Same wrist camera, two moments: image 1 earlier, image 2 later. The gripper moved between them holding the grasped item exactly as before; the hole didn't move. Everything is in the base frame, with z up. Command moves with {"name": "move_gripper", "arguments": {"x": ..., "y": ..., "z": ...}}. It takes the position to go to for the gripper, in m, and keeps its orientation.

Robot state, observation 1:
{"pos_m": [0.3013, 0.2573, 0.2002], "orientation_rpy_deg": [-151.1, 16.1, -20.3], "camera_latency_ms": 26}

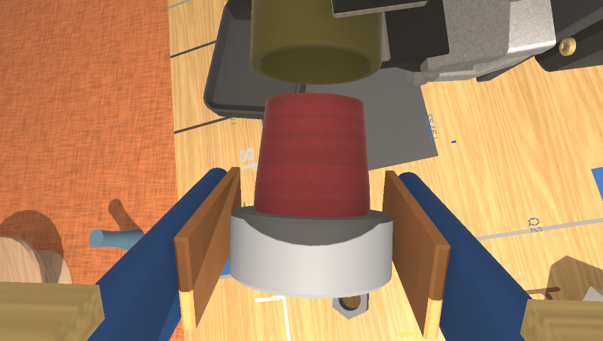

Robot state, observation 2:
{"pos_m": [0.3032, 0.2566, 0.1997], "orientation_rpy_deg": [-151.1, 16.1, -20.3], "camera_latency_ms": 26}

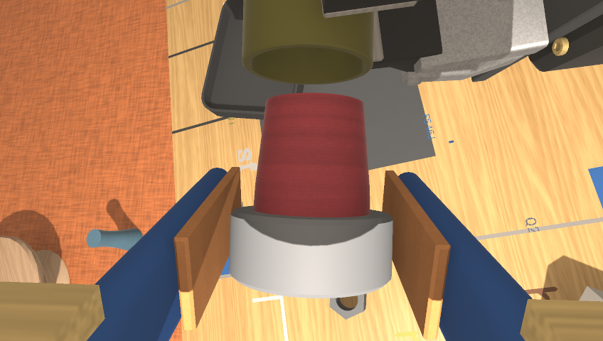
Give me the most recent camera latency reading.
26 ms
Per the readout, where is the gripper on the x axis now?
0.3032 m
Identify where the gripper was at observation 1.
[0.3013, 0.2573, 0.2002]
